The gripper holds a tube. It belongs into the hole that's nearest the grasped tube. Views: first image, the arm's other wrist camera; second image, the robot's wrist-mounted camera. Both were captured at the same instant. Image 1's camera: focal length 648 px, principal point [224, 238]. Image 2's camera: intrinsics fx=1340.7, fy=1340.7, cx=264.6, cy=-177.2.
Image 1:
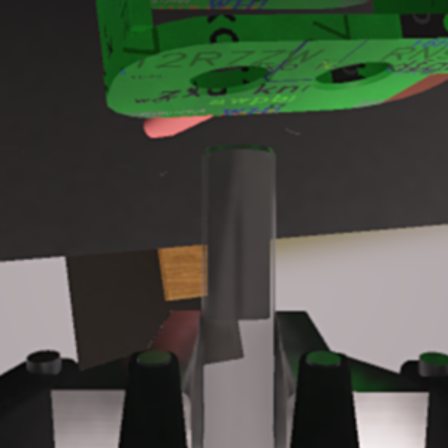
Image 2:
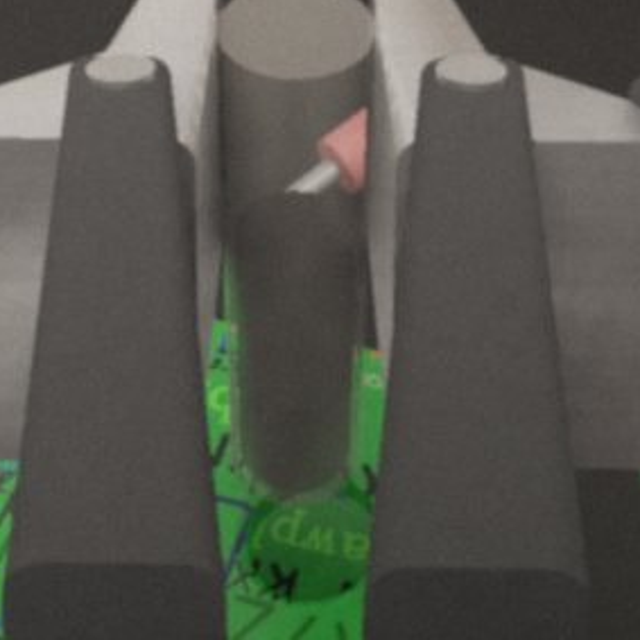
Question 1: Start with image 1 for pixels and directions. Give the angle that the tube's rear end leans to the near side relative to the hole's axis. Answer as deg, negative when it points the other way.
-1
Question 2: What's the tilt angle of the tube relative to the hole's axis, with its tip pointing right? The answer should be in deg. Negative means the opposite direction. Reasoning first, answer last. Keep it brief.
Tip at [238, 150]
30 mm back along its center line: [238, 321]
If it were straight, that would be at [261, 319]
The difference has a component of 22.9 px left
At about 5.75 px/mm, that's 22.9 / 5.75 = 4.0 mm
Its rear end leans asin(4.0 / 30) = 8° that way, so its tip points right
So: 8
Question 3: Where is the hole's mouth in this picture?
[229, 81]
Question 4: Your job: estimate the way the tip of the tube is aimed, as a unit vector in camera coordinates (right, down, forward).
[0.00, -1.00, 0.04]
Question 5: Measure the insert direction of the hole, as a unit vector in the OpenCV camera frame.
[-0.13, -0.99, 0.06]
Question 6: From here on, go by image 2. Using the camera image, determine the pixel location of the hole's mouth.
[311, 529]
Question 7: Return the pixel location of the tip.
[295, 452]
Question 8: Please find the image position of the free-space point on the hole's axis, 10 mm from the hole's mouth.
[298, 468]
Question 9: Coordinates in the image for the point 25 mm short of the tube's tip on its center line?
[295, 270]
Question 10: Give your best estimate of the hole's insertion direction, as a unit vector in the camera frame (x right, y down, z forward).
[0.14, 0.86, 0.49]
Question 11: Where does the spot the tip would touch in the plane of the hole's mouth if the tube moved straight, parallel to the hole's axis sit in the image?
[310, 529]
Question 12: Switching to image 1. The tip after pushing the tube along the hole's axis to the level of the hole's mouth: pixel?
[229, 81]
